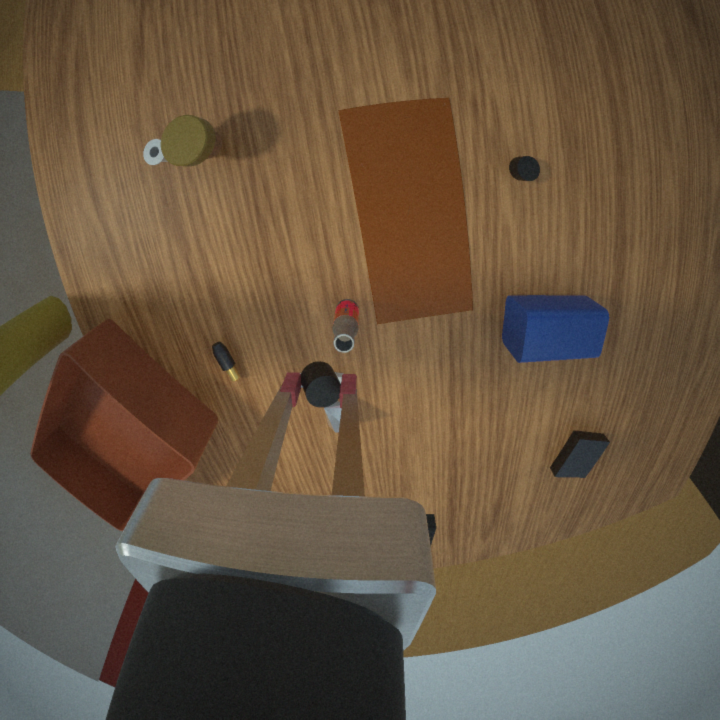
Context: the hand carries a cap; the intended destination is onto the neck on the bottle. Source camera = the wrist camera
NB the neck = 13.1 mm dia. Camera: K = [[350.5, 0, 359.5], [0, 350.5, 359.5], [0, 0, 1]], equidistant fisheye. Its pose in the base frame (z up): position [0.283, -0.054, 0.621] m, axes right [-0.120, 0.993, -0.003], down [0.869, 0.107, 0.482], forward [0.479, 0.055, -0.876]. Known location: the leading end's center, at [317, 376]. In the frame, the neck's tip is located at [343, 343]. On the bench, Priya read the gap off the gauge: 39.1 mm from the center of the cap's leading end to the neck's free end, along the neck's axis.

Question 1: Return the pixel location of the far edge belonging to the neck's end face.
[342, 352]
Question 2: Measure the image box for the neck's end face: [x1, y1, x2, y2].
[333, 334, 354, 352]
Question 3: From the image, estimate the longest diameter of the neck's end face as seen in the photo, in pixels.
21 px
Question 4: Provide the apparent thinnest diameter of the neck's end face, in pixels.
19 px
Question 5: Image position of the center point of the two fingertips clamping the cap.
[321, 380]
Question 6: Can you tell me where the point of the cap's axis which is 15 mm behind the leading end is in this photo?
[323, 391]
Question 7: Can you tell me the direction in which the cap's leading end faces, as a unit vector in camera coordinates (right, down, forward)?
[-0.33, -0.46, 0.83]
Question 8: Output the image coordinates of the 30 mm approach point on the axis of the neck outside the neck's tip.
[341, 367]
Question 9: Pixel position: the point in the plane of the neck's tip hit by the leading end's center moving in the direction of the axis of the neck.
[324, 344]
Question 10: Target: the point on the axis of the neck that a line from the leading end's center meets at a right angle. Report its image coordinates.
[340, 376]
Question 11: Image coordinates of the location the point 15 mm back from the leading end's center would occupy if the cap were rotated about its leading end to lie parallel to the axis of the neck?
[313, 392]
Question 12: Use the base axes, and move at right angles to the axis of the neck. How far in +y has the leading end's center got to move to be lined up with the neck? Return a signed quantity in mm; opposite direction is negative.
12.4
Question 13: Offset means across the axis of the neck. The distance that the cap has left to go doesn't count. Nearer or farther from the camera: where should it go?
nearer
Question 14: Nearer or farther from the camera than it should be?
farther
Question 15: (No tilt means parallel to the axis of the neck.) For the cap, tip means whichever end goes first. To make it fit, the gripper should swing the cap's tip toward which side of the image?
Right
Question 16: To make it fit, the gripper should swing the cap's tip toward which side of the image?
Right
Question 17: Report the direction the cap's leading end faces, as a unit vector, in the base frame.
[0.04, -0.33, -0.94]
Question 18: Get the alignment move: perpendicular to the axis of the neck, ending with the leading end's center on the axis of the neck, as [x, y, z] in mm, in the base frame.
[-1.8, 12.4, 0.0]
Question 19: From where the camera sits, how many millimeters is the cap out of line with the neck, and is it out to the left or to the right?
12.3 mm, to the left
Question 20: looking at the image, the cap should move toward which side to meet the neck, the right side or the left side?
the right side
